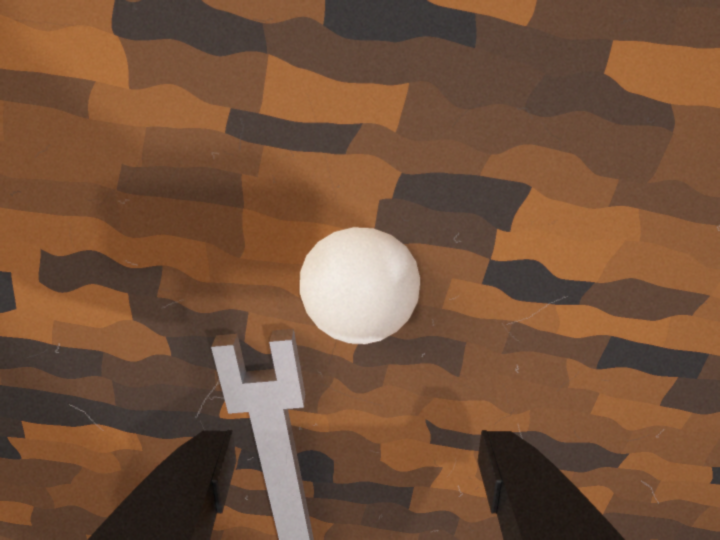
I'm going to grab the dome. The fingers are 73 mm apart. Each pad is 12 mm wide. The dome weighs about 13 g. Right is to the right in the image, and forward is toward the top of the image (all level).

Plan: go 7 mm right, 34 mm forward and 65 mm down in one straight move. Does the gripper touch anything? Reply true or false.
true
